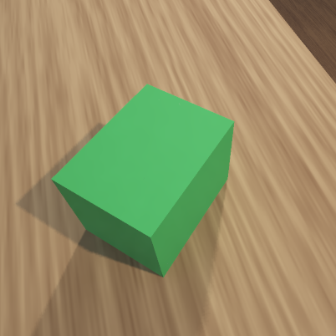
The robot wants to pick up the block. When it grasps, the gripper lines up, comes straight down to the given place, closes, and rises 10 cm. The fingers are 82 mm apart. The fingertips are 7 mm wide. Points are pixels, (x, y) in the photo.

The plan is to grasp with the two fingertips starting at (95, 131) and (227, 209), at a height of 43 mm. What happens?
It's held firmly, and lifts cleanly.
